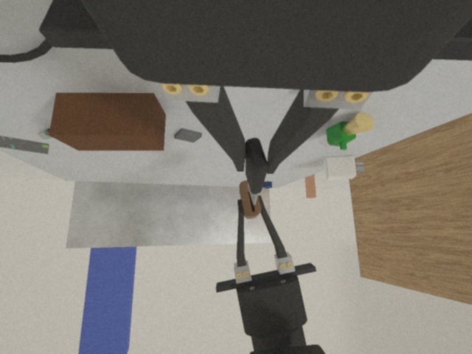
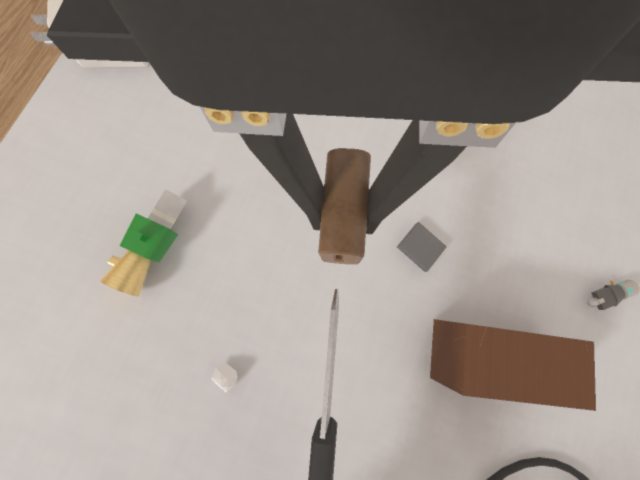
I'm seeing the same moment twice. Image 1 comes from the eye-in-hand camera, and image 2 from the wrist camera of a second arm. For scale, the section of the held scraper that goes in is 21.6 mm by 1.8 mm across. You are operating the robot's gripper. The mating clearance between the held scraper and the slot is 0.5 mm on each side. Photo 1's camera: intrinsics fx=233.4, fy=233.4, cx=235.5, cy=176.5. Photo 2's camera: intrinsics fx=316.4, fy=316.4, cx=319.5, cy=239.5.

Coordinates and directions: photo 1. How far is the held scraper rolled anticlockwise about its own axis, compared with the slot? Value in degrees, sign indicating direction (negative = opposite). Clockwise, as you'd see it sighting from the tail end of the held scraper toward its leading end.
4
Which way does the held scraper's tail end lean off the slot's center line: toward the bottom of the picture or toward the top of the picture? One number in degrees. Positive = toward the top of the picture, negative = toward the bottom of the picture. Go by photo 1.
3
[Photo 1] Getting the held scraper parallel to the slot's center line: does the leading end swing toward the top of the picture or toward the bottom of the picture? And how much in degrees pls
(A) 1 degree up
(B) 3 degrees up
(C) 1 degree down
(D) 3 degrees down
B
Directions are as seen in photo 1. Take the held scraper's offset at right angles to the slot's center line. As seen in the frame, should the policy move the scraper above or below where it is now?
Below
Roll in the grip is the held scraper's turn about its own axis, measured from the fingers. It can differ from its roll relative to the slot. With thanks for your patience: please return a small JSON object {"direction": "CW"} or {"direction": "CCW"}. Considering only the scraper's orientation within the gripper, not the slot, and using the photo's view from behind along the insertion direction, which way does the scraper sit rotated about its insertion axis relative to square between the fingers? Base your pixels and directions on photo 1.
{"direction": "CCW"}
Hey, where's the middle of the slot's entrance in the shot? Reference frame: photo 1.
(251, 201)
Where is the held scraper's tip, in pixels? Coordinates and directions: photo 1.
(251, 196)
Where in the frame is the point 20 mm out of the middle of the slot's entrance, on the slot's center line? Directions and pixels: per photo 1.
(252, 198)
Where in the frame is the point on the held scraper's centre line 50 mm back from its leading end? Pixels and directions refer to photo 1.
(252, 183)
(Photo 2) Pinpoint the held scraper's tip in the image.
(336, 288)
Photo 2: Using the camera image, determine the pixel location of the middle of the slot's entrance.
(339, 258)
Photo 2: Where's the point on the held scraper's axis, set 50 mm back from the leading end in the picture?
(327, 409)
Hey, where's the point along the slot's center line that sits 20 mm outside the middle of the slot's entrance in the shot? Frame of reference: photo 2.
(335, 305)
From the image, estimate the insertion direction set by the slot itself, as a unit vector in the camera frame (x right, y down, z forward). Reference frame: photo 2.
[0.09, -0.98, 0.16]
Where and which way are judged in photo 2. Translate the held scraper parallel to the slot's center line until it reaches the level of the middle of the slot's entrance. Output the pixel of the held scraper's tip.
(339, 259)
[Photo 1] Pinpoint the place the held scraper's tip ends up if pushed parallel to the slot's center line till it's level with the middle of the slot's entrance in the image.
(250, 198)
